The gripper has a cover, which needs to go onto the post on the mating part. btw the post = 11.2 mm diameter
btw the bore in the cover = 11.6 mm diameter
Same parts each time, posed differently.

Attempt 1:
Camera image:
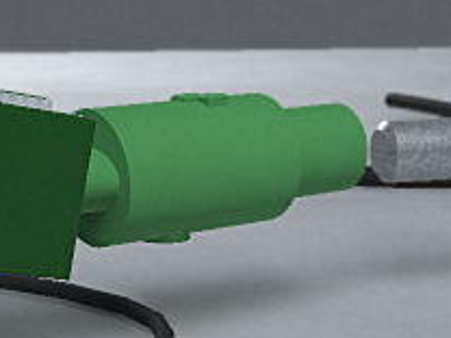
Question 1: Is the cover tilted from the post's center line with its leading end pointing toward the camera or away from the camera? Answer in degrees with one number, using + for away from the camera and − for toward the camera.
21
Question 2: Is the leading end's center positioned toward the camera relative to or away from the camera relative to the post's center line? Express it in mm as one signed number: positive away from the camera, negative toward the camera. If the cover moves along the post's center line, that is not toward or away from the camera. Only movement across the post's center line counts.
-4
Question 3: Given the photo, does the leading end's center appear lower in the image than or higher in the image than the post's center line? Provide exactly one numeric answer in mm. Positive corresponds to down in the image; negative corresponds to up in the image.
-1

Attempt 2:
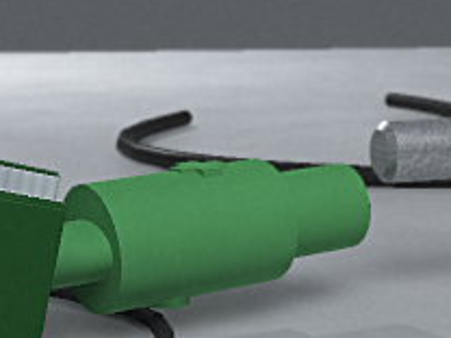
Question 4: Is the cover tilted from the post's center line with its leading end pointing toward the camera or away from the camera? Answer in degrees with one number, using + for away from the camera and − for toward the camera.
15
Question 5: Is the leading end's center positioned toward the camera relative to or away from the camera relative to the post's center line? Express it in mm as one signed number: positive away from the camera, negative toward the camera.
2
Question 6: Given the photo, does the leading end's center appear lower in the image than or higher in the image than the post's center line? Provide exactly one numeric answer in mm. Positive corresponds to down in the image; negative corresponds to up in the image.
9

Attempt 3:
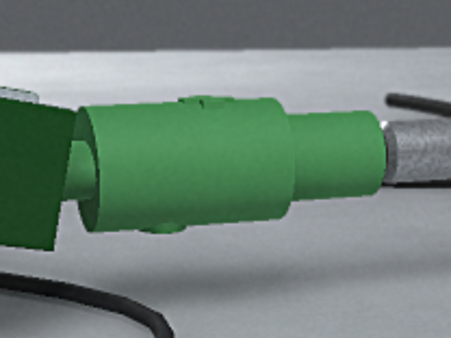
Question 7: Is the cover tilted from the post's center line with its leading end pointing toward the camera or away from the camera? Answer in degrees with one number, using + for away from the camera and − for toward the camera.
0
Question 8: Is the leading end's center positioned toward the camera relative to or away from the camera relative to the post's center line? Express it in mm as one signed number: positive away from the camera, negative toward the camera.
0
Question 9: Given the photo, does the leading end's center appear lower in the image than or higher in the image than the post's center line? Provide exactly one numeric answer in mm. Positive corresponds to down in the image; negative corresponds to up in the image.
0

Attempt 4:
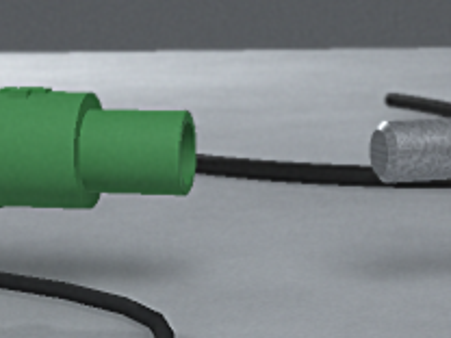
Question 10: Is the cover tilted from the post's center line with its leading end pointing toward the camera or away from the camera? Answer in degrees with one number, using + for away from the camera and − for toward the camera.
-29
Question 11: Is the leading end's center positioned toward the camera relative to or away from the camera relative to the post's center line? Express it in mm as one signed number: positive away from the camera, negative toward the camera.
13
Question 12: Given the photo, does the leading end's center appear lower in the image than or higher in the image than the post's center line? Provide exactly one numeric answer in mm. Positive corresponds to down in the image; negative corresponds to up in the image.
-2
